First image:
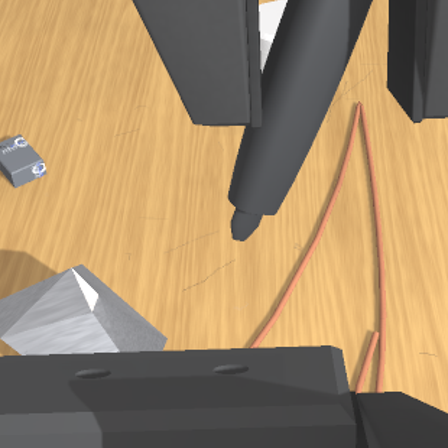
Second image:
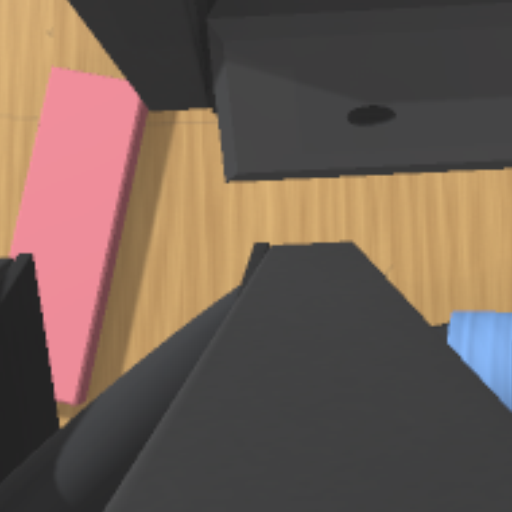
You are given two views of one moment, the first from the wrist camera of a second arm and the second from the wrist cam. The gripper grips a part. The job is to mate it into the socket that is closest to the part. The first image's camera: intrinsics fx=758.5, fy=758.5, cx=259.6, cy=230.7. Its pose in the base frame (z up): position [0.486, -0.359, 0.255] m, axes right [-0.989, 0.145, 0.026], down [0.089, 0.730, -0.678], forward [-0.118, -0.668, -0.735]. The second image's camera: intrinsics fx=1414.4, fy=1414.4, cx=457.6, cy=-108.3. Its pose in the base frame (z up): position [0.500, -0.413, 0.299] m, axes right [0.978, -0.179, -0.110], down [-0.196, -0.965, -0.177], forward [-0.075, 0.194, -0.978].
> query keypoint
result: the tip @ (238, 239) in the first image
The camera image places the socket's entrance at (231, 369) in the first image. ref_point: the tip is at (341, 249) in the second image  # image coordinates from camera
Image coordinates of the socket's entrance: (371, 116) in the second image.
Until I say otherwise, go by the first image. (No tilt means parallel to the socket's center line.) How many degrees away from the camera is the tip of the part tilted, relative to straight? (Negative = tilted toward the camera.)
4.4°

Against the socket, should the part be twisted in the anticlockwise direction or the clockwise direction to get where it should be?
clockwise

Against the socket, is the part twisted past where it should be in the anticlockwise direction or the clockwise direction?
anticlockwise
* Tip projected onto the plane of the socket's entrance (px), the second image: (358, 166)

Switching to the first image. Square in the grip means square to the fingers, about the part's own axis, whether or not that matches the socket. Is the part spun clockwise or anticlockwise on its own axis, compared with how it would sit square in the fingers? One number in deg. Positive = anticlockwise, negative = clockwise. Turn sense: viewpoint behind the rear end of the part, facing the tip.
25.4
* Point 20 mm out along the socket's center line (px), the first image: (221, 206)

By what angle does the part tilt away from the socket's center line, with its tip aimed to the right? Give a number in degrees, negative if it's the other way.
-21.6
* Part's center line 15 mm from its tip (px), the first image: (284, 118)
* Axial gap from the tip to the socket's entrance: 14.3 mm
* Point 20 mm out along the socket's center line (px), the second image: (348, 231)
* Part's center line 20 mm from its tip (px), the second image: (191, 388)
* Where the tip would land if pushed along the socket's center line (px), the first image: (244, 348)

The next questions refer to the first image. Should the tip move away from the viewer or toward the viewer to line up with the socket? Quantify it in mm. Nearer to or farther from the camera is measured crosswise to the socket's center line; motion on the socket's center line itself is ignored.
4.4 mm toward

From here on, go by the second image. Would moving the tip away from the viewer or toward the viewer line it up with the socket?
Toward

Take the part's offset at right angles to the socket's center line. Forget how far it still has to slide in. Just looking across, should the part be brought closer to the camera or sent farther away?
closer
